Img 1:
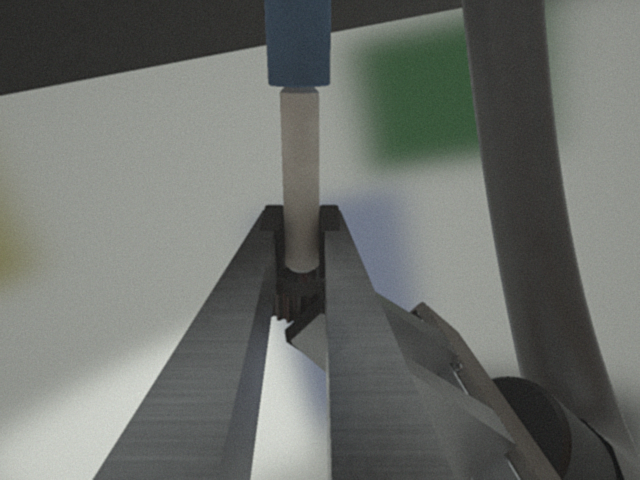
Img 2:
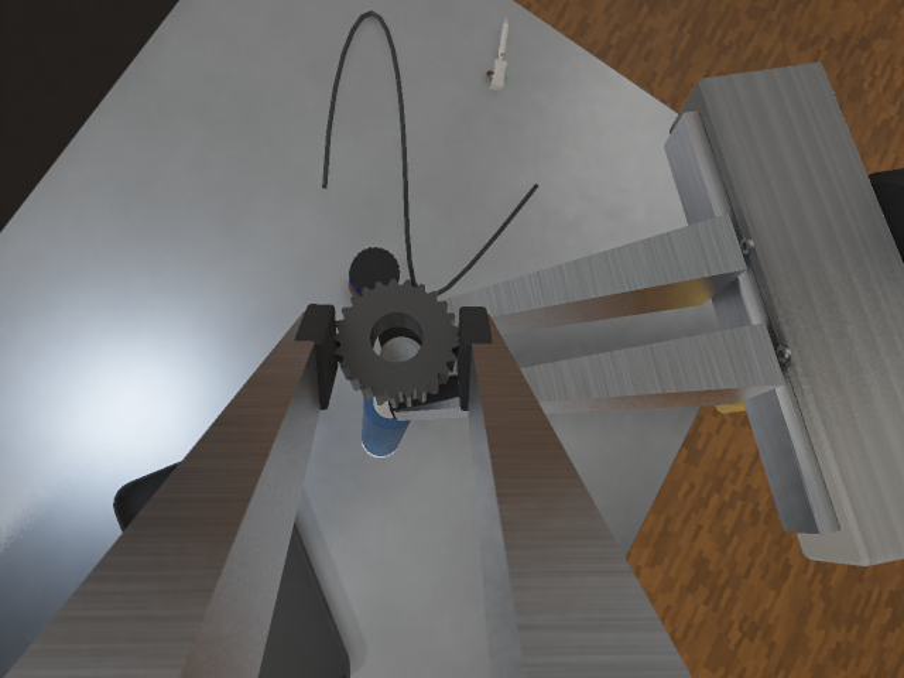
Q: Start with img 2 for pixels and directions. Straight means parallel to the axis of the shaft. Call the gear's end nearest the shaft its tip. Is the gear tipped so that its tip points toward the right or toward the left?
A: Its tip points toward the right.

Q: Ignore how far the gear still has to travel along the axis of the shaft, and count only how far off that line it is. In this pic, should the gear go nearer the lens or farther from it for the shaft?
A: Nearer

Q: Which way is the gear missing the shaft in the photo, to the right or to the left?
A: It's missing it to the left.

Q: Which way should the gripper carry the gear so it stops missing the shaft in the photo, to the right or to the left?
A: It should carry it to the right.

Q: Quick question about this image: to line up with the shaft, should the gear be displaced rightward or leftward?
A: It should be displaced rightward.
